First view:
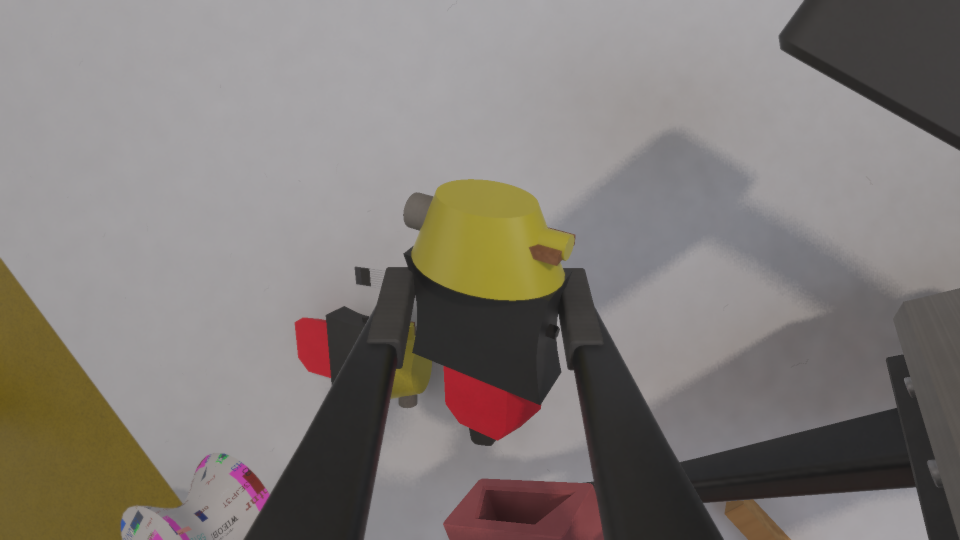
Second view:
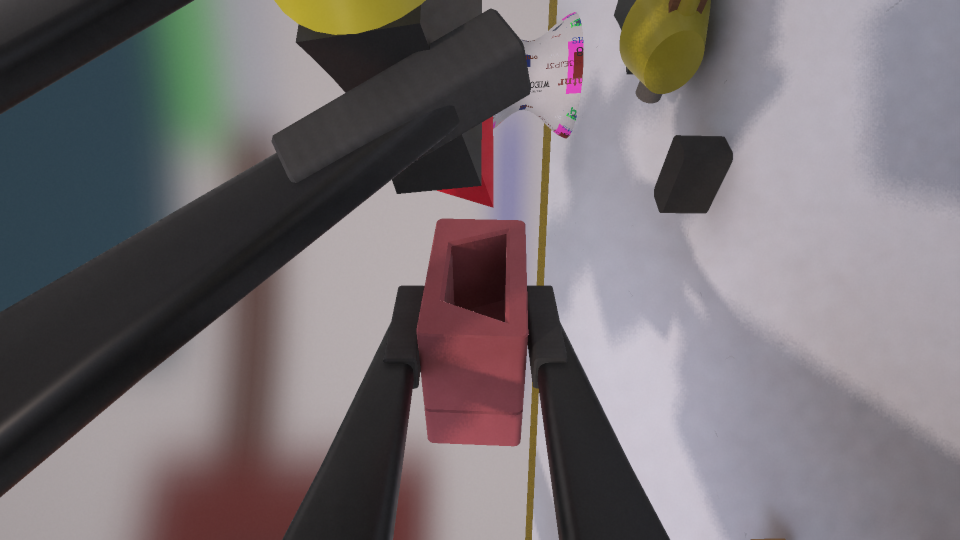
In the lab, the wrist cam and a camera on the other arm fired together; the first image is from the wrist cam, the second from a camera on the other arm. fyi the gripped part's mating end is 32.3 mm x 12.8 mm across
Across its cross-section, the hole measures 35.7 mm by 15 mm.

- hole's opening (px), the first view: (515, 504)
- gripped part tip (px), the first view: (484, 422)
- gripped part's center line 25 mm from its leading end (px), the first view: (485, 365)
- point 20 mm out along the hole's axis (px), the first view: (495, 451)
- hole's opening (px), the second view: (476, 270)
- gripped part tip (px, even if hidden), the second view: (471, 165)
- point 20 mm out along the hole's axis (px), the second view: (476, 204)
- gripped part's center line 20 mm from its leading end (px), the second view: (450, 109)
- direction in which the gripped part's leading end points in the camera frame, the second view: [0.20, 0.37, 0.91]
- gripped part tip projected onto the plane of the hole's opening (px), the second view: (473, 272)
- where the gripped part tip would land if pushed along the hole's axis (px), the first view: (516, 506)
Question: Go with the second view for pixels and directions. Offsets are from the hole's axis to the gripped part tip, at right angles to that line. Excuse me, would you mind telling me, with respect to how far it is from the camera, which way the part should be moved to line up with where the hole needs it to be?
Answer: Farther from the camera
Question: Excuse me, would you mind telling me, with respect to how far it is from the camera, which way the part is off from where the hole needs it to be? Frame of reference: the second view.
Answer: Too near the camera
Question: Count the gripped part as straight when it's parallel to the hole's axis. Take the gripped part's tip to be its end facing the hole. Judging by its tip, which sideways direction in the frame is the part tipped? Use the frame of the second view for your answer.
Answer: Right
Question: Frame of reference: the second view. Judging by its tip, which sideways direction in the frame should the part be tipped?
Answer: Left
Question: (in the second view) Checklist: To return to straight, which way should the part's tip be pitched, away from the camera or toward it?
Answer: The tip should be pitched 29° toward the camera.
